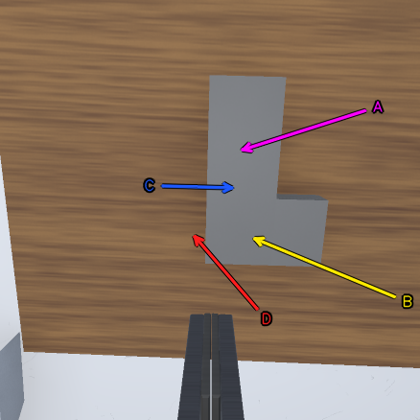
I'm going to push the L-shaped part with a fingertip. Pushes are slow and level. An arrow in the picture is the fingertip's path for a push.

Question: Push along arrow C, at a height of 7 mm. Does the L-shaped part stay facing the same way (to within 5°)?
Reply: Yes
